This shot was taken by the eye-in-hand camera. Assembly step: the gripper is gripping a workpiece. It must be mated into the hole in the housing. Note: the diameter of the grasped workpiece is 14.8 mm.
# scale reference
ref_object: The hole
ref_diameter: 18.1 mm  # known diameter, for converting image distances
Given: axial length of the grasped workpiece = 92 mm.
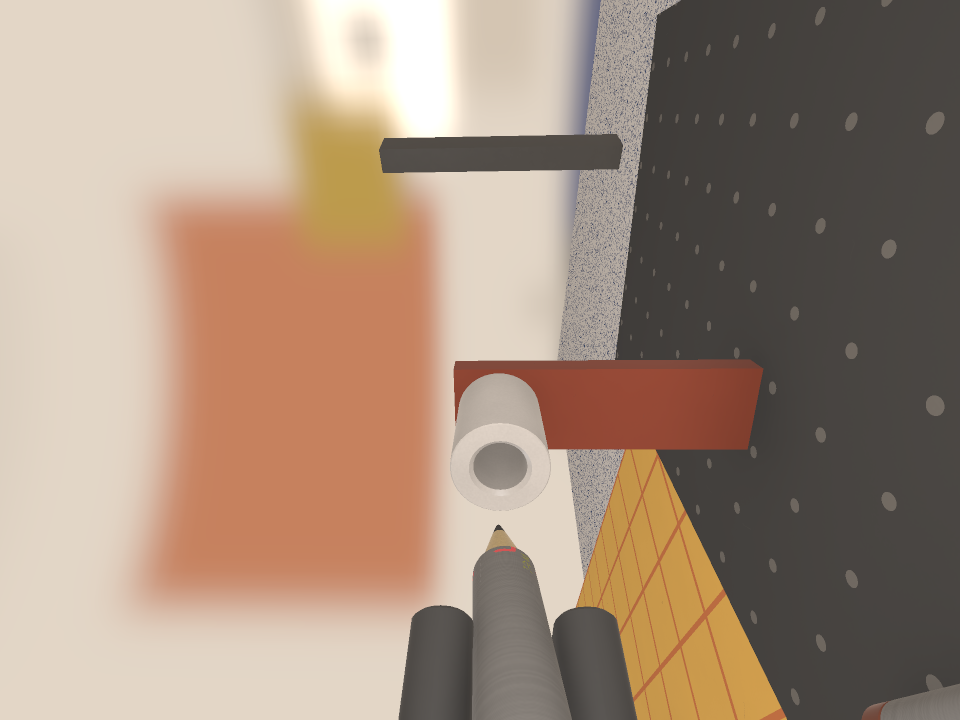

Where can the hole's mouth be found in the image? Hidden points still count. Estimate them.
[500, 469]
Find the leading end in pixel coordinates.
[498, 527]
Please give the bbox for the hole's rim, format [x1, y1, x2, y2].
[473, 445, 527, 492]
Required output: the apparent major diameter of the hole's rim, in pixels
54 px
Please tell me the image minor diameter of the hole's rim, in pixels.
47 px
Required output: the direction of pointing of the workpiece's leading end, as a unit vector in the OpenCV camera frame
[-0.01, -0.09, 1.00]
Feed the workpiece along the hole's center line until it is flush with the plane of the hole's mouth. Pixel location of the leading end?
[497, 481]
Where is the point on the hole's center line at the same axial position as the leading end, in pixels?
[501, 513]
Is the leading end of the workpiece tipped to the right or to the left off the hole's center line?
left
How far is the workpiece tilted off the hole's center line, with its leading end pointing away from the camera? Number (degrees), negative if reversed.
15
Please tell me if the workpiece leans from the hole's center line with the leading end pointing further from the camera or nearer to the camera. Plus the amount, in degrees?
further, 15 deg
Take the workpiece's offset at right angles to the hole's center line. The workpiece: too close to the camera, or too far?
Too far
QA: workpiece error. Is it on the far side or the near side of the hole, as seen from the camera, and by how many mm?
Far side, 4.8 mm
